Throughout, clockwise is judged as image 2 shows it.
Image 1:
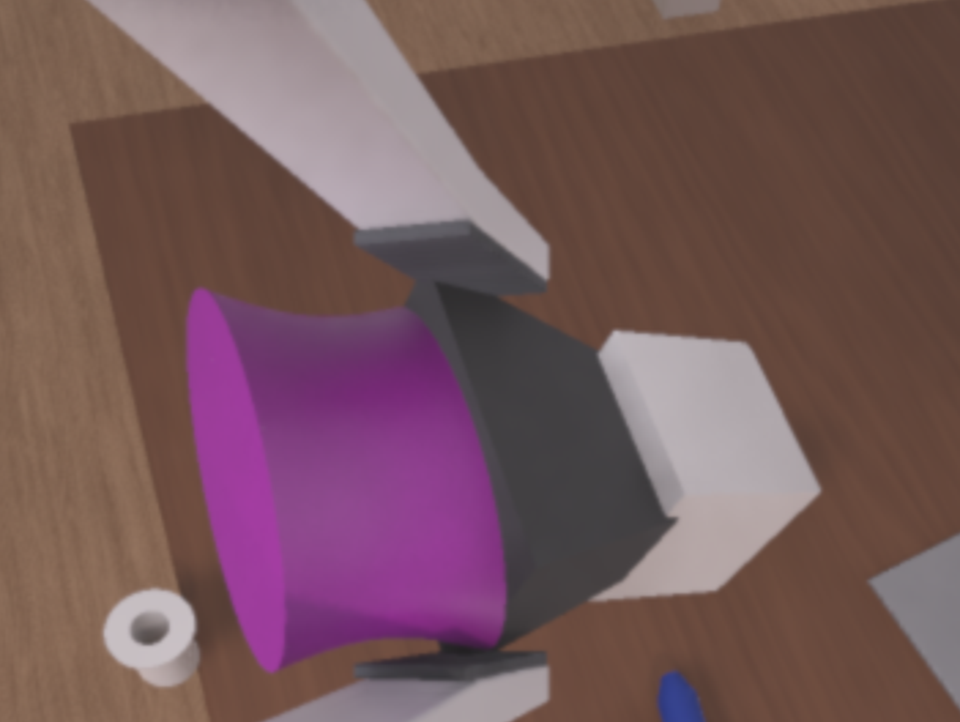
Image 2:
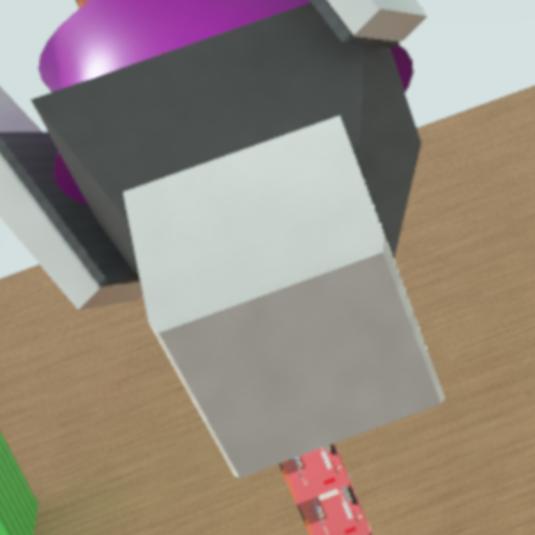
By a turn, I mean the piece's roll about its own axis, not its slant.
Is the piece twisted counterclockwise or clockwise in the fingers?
Clockwise
